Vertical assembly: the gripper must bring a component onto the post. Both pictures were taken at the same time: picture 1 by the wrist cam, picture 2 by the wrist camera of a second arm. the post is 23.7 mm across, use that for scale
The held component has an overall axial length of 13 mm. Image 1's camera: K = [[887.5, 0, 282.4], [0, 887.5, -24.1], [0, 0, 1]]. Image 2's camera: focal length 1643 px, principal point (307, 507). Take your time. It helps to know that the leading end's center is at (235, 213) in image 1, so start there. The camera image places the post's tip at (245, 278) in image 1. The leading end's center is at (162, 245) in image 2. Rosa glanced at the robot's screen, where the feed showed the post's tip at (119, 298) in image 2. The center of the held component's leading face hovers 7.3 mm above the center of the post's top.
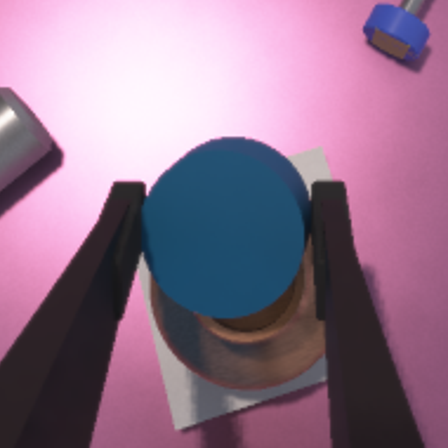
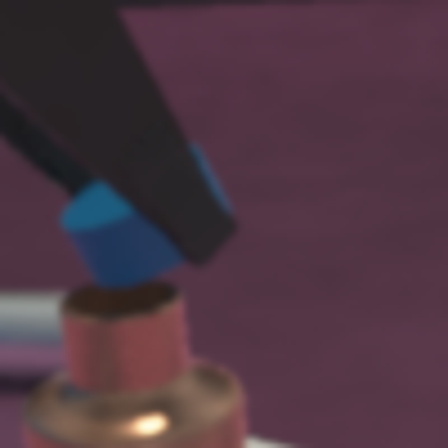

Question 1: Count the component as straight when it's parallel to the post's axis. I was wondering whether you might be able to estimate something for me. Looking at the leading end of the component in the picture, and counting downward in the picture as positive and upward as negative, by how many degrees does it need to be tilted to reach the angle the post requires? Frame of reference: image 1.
+20°

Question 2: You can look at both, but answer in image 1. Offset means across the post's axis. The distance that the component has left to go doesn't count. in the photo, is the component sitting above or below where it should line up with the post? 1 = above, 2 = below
1

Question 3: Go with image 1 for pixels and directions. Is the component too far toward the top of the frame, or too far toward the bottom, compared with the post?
Too far toward the top

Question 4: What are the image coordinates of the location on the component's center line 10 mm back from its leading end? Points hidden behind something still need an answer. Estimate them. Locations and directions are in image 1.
(224, 228)

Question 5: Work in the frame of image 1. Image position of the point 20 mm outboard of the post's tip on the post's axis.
(241, 276)

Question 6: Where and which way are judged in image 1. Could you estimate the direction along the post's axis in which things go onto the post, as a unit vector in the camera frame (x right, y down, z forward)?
[0.00, 0.34, 0.94]

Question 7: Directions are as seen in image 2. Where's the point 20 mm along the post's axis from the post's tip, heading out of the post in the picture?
(107, 196)

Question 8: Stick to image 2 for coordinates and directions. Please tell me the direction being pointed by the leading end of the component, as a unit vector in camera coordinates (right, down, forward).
[0.42, 0.77, 0.49]

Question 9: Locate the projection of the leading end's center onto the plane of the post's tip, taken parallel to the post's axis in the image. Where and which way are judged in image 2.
(166, 281)

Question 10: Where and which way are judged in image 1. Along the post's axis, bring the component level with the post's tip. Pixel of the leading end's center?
(237, 216)
